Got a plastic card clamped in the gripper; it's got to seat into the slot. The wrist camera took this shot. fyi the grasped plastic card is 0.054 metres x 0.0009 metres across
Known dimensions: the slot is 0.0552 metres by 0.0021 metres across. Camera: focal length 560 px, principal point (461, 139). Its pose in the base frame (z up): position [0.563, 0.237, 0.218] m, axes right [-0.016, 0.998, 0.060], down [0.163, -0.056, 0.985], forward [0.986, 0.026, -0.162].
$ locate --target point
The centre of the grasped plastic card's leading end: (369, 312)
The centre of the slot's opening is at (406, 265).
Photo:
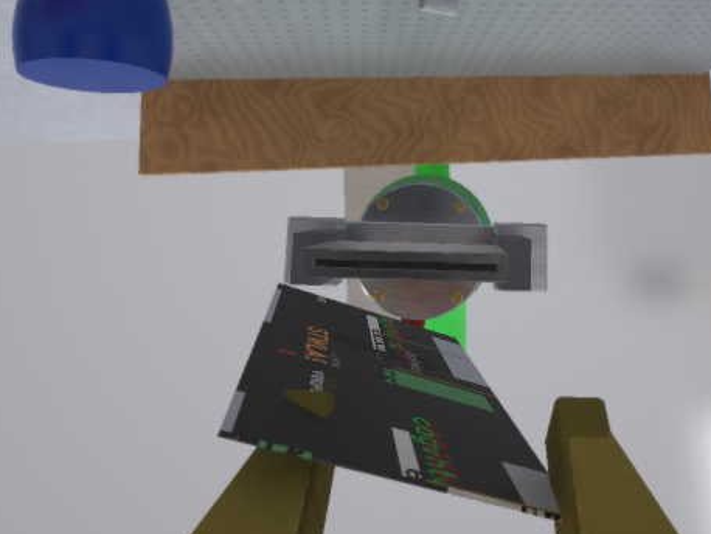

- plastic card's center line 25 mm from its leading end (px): (376, 340)
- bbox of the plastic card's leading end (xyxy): [282, 284, 451, 339]
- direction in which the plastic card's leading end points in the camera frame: [-0.23, 0.03, 0.97]
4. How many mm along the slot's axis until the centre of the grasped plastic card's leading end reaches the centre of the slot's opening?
Unclear from nearly end-on: probably 0 to 12 mm. A side view would settle it.
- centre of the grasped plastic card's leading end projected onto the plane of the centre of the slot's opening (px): (372, 308)
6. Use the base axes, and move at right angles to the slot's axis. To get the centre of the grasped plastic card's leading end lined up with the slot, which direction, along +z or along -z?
-z
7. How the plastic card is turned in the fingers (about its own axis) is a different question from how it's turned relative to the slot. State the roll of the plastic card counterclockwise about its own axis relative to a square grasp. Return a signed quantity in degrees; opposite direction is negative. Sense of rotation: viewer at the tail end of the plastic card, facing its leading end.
-18.8
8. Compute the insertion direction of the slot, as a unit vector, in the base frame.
[1.00, 0.00, -0.04]
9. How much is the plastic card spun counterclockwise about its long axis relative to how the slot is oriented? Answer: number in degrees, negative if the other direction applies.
-18.2
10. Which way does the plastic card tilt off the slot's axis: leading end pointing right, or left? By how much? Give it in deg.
12.1° left
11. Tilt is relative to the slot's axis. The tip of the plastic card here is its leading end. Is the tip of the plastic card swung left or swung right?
It's swung left.
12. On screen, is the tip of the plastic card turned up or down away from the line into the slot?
up
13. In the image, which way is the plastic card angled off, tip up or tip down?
Tip up
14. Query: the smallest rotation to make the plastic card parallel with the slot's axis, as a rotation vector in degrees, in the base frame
[1, -6, 12]
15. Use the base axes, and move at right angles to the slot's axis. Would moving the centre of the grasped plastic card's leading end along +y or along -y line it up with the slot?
+y
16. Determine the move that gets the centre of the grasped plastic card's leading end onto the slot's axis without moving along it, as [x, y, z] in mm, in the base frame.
[-0.5, 10.5, -12.1]
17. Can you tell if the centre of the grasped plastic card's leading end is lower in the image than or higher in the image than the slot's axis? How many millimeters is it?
12.7 mm lower
